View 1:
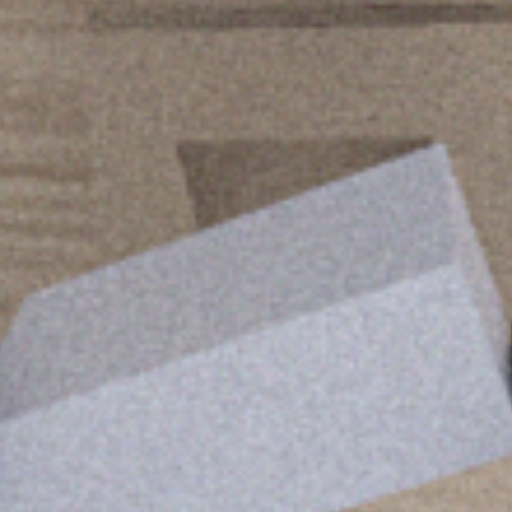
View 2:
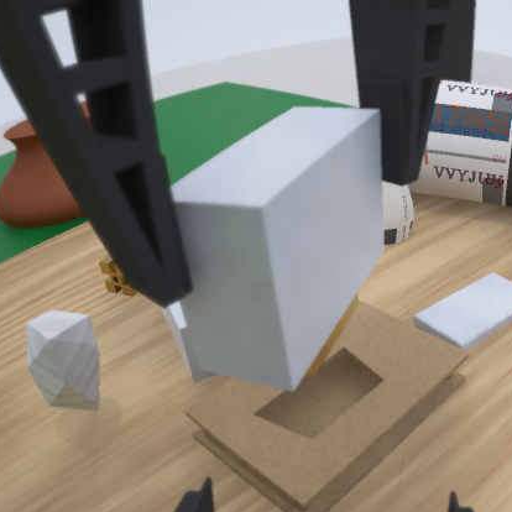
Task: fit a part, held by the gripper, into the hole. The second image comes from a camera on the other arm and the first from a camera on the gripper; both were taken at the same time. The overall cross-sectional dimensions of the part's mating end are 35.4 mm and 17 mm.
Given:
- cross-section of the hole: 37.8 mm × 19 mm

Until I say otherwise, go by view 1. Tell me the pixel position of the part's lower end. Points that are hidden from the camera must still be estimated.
(267, 270)
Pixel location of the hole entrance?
(306, 201)
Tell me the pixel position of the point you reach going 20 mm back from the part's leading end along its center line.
(256, 331)
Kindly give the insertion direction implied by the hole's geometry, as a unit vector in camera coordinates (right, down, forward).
[0.00, -0.48, 0.88]
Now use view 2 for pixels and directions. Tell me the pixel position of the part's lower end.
(307, 334)
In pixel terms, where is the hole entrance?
(324, 393)
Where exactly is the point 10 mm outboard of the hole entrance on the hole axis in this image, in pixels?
(322, 366)
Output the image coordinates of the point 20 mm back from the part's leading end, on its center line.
(297, 265)
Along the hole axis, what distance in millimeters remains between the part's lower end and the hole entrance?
24.3 mm
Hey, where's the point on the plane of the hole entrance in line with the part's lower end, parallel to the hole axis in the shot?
(313, 403)
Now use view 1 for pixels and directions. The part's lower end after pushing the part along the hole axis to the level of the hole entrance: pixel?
(272, 205)
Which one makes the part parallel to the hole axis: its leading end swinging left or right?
Left
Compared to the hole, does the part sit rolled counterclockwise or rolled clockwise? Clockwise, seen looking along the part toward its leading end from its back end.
Counterclockwise
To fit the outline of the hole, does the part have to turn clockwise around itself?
Yes
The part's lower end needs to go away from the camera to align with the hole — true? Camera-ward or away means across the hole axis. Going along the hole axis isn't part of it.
No
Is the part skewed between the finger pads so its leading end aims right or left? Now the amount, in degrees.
2° right
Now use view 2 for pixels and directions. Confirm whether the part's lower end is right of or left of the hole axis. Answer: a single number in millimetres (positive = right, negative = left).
-3.4
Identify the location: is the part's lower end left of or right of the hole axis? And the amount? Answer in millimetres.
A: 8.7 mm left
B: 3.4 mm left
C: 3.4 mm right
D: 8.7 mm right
B
